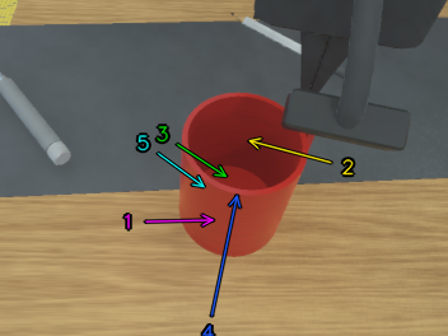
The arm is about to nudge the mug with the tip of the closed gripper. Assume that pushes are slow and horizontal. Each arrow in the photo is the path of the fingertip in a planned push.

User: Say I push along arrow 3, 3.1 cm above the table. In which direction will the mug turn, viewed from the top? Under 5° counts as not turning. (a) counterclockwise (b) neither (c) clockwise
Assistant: b

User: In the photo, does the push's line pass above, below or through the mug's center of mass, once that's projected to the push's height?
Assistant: Through it

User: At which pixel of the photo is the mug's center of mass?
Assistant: [241, 178]

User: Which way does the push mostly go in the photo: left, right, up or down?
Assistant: right

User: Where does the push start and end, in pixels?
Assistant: From [177, 144] to [225, 176]
